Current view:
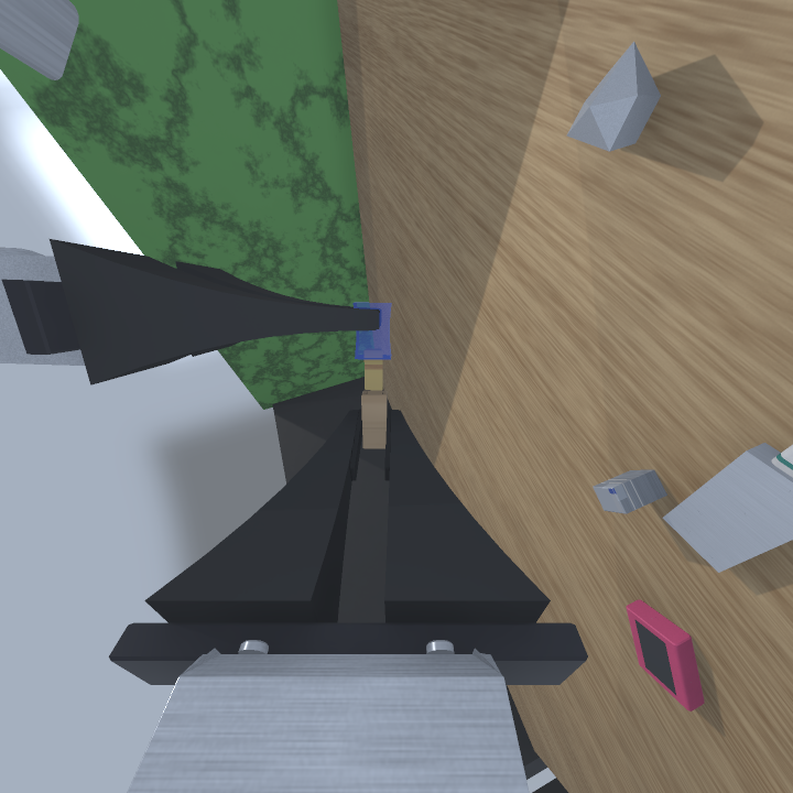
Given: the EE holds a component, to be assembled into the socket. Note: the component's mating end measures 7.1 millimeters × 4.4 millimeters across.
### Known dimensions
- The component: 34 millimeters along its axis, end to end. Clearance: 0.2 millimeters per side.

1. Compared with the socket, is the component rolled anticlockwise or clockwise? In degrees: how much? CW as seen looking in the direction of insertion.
Unclear from this view: somewhere between 19.0 degrees clockwise and 11.0 degrees anticlockwise. I'd look again from closer, or from another side.

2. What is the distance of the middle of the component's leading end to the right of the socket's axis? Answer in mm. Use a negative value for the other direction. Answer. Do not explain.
-0.1

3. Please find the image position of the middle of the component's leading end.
(374, 388)

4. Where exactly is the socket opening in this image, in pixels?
(374, 392)

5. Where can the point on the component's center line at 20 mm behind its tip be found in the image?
(373, 339)

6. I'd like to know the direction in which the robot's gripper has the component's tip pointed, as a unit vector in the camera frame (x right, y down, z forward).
[-0.01, 0.95, 0.30]

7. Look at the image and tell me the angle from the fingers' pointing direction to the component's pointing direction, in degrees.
88.8

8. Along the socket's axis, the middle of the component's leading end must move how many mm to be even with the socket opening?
1.6 mm

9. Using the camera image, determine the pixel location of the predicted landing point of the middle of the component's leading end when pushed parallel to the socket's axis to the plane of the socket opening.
(374, 392)
